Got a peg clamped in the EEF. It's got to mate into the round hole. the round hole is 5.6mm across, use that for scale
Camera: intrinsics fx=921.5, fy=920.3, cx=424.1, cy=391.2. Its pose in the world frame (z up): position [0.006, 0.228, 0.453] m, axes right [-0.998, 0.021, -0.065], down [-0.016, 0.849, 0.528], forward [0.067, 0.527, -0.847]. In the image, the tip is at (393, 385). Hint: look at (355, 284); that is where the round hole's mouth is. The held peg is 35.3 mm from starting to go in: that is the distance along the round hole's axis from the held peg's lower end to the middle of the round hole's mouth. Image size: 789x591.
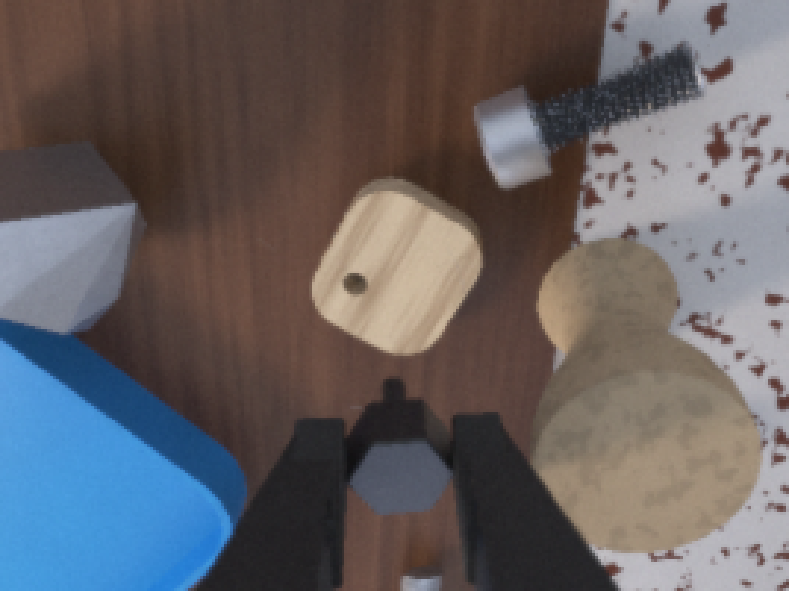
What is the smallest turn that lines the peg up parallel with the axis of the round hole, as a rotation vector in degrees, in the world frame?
[4, 8, 0]

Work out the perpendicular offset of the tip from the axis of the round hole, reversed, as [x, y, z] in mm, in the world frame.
[11.9, -5.4, 0.0]

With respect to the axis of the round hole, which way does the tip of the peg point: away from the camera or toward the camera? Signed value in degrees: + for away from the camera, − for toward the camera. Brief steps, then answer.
Tip at (393, 385)
20 mm back along its center line: (398, 449)
If it were straight, that would be at (382, 443)
The difference has a component of 3.0 px away from the camera
At about 4.5 px/mm, that's 3.0 / 4.5 = 0.7 mm
Its rear end leans asin(0.7 / 20) = 2° that way, so its tip points toward the camera
Answer: -2

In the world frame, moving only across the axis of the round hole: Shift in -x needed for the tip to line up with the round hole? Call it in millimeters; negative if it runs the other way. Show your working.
Move right ≈ -12.8 mm, along [-0.97, 0.25, 0.00]
Move away from the camera ≈ -2.2 mm, along [0.25, 0.97, 0.00]
x: -12.8 × -0.97 + -2.2 × 0.25 = 11.9 mm
Answer: -11.9

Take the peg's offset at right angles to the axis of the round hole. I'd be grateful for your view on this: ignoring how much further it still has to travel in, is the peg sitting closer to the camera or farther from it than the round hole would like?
farther

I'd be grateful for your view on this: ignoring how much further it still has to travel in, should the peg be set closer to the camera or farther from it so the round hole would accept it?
closer

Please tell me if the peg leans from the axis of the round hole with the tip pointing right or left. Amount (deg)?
Left, 9 degrees

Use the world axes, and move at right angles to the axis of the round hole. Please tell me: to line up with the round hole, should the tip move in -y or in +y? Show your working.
Move right ≈ -12.8 mm, along [-0.97, 0.25, 0.00]
Move away from the camera ≈ -2.2 mm, along [0.25, 0.97, 0.00]
y: -12.8 × 0.25 + -2.2 × 0.97 = -5.3 mm
Answer: -y
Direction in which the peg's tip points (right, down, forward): [-0.08, -0.58, 0.81]
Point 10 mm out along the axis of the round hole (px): (349, 303)
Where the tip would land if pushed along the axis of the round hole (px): (407, 305)
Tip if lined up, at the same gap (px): (332, 361)
